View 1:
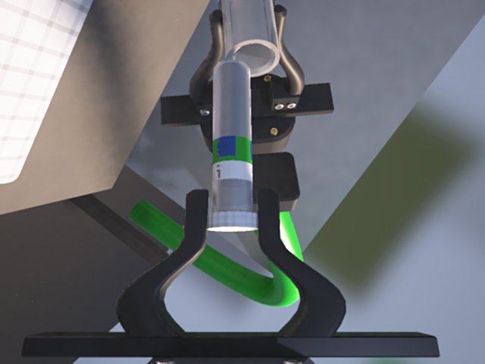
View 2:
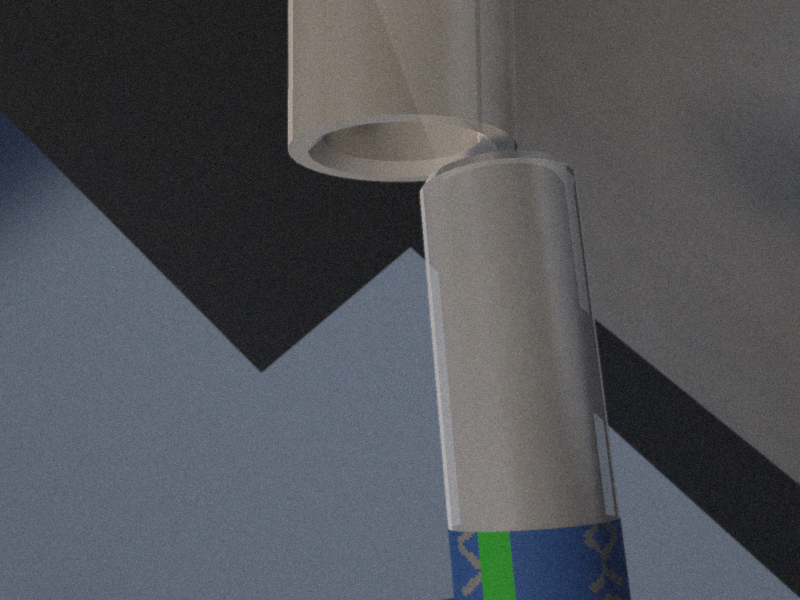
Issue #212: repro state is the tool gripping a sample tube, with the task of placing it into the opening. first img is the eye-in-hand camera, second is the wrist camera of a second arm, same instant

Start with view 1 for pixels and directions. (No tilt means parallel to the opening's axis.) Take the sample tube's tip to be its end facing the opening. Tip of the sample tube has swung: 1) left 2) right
2

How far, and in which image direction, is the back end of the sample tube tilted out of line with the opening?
4° to the left

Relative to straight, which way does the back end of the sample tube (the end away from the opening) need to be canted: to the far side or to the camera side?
Camera side

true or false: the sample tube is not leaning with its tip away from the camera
true

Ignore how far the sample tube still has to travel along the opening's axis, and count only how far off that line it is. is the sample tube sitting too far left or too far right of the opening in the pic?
too far left

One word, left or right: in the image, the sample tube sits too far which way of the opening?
left

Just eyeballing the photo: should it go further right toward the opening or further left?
It should go further right.
